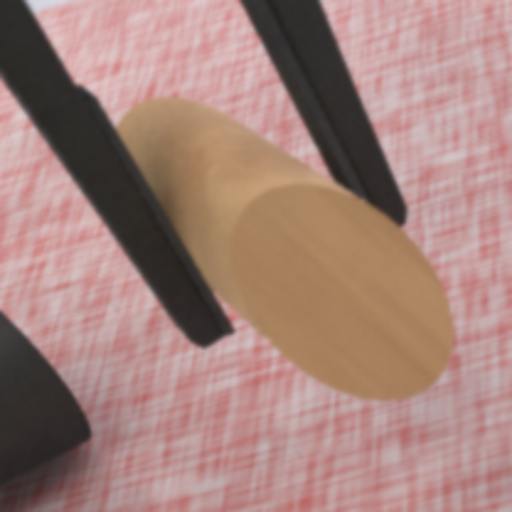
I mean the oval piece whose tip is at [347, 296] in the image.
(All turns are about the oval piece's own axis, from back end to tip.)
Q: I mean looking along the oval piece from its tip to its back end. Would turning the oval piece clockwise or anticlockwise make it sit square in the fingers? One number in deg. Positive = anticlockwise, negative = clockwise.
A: -18
